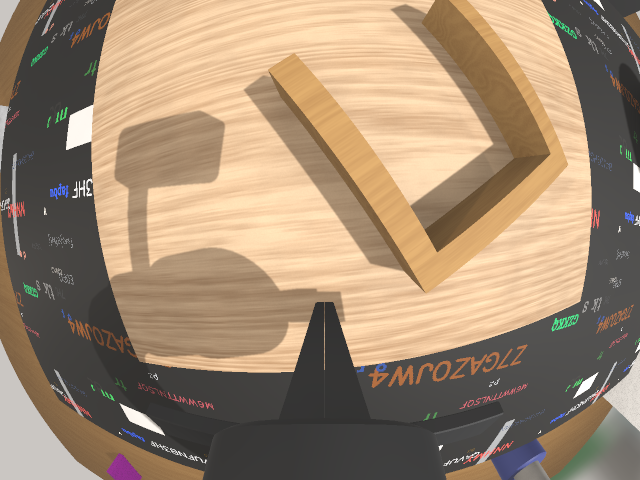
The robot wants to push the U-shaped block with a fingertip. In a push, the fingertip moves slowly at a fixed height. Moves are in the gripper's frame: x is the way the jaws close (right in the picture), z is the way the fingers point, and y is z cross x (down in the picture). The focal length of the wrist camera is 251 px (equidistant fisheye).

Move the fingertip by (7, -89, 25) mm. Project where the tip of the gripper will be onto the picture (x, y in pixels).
(337, 124)

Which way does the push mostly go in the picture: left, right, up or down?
up

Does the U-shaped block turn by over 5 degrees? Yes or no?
Yes
